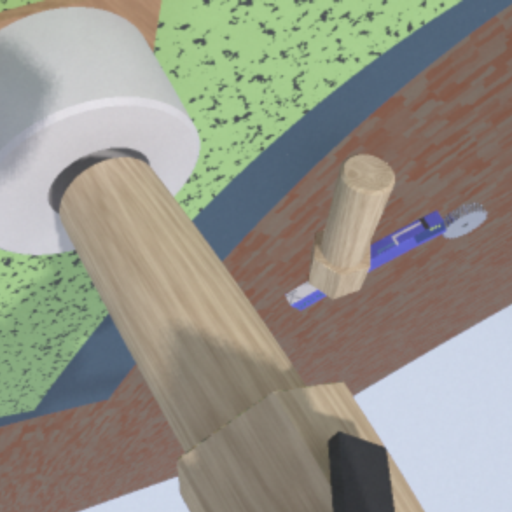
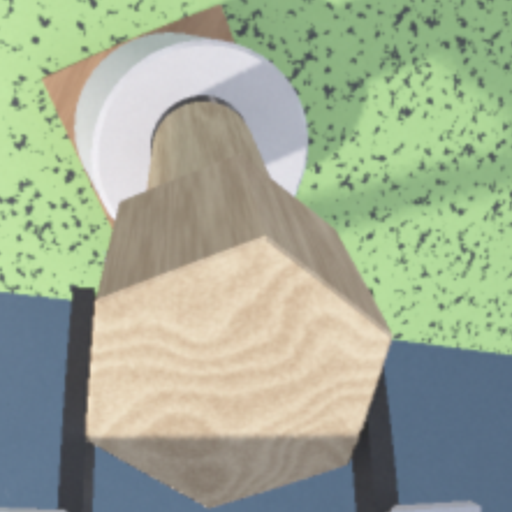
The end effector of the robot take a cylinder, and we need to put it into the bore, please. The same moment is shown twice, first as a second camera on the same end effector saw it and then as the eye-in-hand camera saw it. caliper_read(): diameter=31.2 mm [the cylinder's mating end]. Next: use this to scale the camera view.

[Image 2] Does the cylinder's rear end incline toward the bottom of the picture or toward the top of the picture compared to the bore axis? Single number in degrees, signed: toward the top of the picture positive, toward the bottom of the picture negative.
-2.1
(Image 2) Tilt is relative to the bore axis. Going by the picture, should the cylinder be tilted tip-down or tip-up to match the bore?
tip-down
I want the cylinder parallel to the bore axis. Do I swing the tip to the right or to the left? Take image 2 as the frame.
Left
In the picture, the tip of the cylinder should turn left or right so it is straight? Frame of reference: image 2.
left
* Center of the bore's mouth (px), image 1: x=99, y=184
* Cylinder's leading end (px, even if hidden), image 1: x=107, y=196
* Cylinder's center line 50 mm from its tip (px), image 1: x=178, y=308
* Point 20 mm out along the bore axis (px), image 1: x=119, y=232
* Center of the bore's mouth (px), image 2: x=200, y=145
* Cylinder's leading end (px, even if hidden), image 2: x=203, y=149
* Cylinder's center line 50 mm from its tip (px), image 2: x=210, y=201
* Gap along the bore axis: 6.4 mm
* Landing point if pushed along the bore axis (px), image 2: x=197, y=145
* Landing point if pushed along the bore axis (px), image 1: x=101, y=181
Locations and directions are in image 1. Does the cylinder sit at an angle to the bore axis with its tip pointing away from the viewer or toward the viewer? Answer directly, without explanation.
Away
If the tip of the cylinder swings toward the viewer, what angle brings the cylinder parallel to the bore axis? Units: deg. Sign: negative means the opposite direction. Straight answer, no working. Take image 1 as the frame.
13.1
